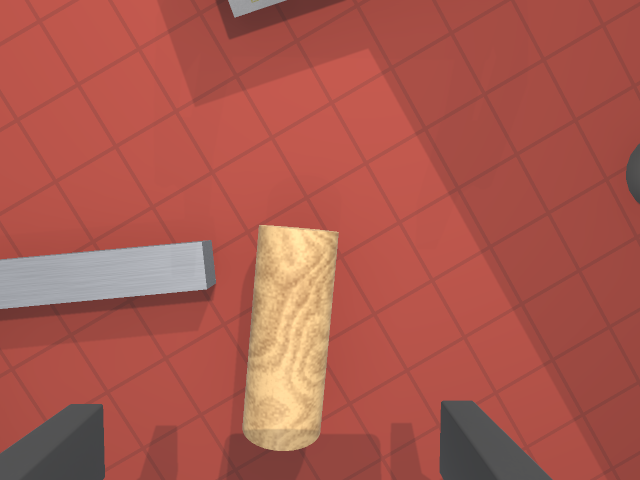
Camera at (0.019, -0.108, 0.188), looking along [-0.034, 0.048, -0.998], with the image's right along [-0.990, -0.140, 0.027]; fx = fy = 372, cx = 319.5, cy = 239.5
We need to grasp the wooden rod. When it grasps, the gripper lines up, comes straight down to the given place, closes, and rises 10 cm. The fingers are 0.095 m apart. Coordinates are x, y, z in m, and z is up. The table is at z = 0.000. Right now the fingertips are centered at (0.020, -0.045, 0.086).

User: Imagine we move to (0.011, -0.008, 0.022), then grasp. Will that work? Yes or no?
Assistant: Yes
